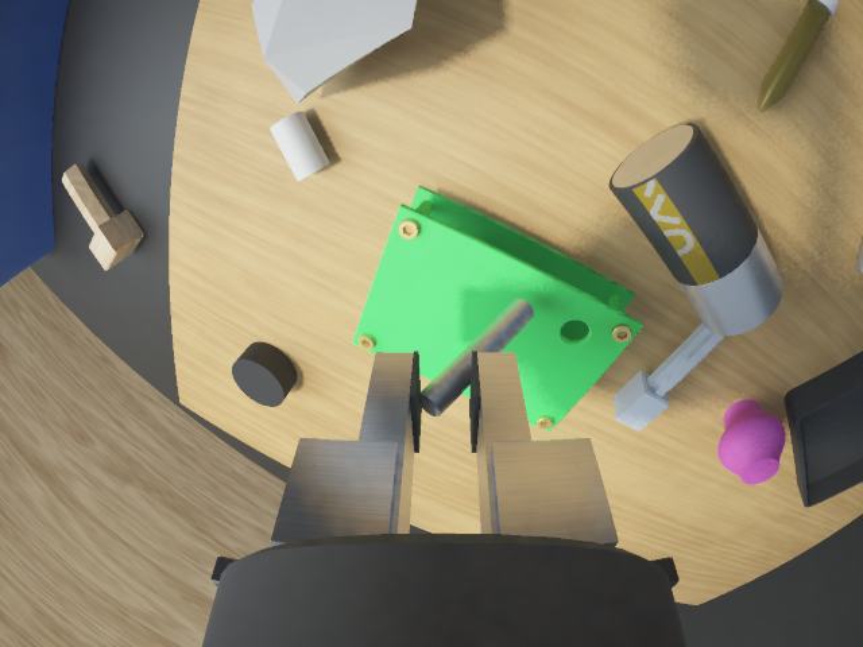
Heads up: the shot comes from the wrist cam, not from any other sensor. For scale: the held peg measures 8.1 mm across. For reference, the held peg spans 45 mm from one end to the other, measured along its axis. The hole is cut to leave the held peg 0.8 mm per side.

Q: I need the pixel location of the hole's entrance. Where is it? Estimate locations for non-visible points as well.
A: (575, 332)

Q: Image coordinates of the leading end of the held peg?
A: (524, 307)

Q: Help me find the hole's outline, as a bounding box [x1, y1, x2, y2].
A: [561, 320, 589, 344]

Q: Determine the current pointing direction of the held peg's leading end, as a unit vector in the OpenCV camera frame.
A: [0.65, -0.58, 0.49]

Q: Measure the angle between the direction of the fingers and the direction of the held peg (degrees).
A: 43.3

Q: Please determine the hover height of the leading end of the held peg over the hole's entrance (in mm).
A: 6.0

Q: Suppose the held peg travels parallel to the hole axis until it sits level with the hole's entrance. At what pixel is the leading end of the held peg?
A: (525, 298)

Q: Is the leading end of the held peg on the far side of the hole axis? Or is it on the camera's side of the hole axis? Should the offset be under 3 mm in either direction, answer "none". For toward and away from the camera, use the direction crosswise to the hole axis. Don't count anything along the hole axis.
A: Camera's side

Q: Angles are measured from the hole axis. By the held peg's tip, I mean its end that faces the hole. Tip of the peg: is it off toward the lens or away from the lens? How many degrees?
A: Toward the lens, 10.3°

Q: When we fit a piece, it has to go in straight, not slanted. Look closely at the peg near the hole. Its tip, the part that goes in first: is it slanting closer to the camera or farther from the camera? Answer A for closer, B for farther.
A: A

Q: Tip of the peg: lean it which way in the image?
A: Left
